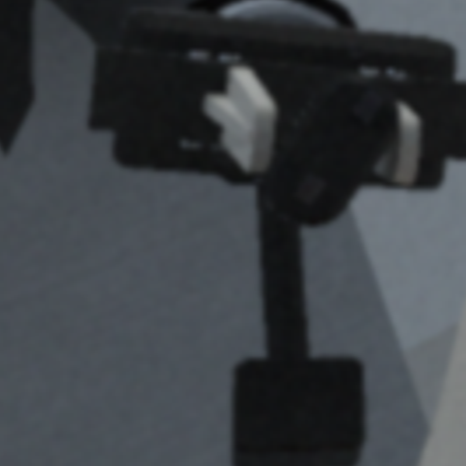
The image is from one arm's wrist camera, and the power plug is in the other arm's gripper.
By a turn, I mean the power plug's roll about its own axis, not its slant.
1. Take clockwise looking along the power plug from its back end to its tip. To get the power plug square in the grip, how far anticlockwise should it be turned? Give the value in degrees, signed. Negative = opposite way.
-29.5

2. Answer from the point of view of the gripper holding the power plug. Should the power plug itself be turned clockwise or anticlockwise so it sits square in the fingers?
Clockwise

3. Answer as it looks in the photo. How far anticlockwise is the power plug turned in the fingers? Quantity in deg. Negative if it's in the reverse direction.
-29.5
